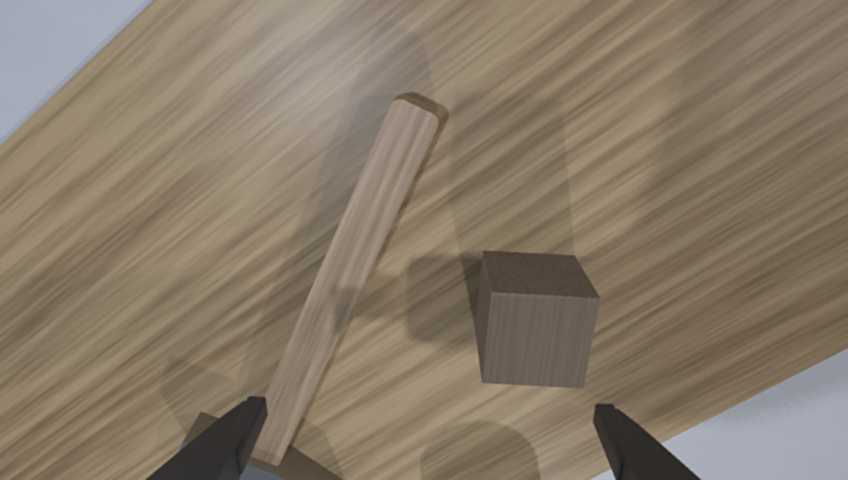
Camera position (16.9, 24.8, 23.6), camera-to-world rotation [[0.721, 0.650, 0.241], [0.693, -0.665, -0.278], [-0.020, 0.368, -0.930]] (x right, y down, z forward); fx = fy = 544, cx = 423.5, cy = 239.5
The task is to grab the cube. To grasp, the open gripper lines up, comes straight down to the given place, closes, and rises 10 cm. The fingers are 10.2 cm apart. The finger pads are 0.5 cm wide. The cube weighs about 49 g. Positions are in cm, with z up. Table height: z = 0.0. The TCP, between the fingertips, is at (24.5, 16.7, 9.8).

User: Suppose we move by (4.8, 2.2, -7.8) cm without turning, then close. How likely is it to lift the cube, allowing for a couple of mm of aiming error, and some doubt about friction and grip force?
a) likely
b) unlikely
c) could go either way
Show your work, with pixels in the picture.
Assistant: Open fingertips: (428, 326) and (652, 330)
Their height above the table: 2.0 cm
Way in: clear.
The fingers overlap it by 2.4 cm from their tips.
Width at the pads: 4.2 cm
Once gripped, the pads press on it head-on.
Weight: about 49 g
Center of mass: (530, 316), 0.8 cm horizontally from the middle of where it's gripped
The pads can hold that.
Answer: a

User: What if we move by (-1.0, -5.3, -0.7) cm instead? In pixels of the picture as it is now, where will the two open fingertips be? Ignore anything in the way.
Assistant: (156, 465) and (449, 471)

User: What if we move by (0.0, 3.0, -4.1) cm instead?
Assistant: (348, 286) and (626, 291)
